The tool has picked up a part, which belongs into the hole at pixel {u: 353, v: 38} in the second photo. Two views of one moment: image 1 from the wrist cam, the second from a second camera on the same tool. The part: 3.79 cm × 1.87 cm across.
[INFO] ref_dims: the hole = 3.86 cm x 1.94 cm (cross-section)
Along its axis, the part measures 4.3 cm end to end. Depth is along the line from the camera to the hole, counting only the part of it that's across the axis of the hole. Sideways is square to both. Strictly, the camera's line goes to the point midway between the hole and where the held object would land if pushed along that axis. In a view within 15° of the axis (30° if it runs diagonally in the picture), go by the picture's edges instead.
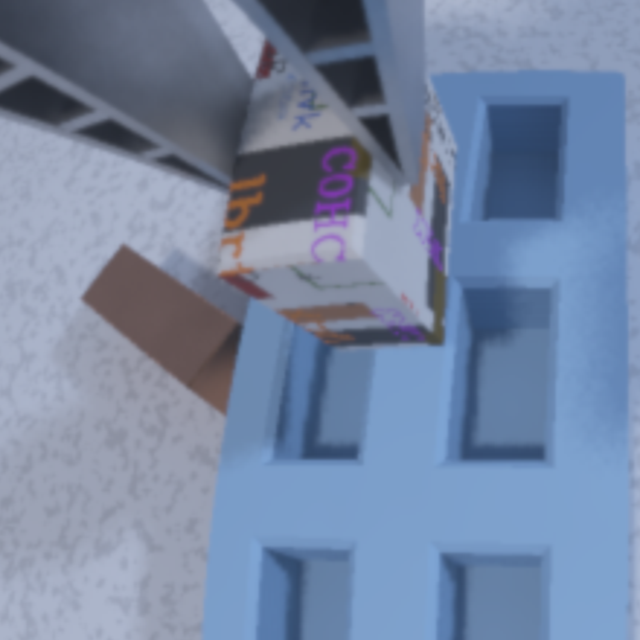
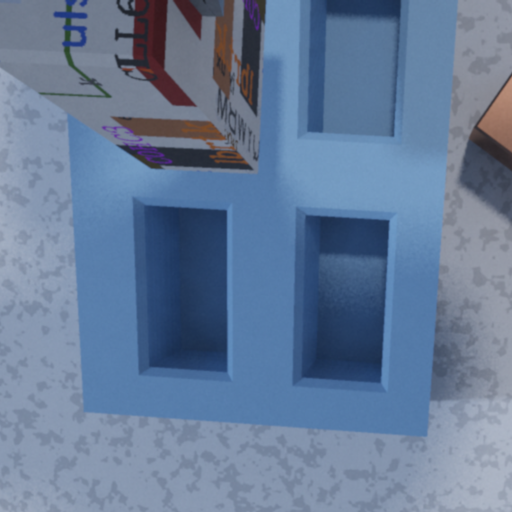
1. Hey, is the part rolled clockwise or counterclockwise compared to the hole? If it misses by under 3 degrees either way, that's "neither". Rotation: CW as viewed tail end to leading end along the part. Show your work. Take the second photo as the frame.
Across its leading end, its midline runs from (164, 63) to (258, 67)
Matched to the hole, that would run from (164, 62) to (258, 68)
So it's rolled about 1° counterclockwise
=> neither

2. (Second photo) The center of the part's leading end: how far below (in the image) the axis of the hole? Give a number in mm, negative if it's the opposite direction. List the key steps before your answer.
Leading end at (211, 65), hole at (353, 38)
Gap along the axis ≈ 25.4 mm
Pushed straight in, it lands at (253, 93)
Its miss has a component of 54.0 px toward the bottom of the picture
Scale that way ≈ 5.0 px/mm
Offset = 54.0 / 5.0 = 10.8 mm
=> 10.8

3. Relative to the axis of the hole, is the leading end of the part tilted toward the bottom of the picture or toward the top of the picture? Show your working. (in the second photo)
Leading end at (211, 65)
10 mm back along its center line: (191, 37)
If it were straight, that would be at (189, 50)
The difference has a component of 14.1 px toward the top of the picture
At about 6.76 px/mm, that's 14.1 / 6.76 = 2.1 mm
Its tail end leans asin(2.1 / 10) = 12° that way, so its leading end points toward the bottom of the picture
=> down

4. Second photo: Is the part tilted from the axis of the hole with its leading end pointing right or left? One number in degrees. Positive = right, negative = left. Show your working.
Leading end at (211, 65)
10 mm back along its center line: (191, 37)
If it were straight, that would be at (189, 50)
The difference has a component of 2.7 px right
At about 6.14 px/mm, that's 2.7 / 6.14 = 0.4 mm
Its tail end leans asin(0.4 / 10) = 2° that way, so its leading end points left
=> -2
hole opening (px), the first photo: (323, 368)
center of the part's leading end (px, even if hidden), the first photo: (399, 245)
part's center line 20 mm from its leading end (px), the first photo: (362, 197)
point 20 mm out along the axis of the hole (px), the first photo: (287, 324)
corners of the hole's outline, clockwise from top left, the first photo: (297, 290), (378, 285), (355, 457), (268, 457)
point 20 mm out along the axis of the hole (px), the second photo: (338, 7)
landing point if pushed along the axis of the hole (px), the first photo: (426, 313)
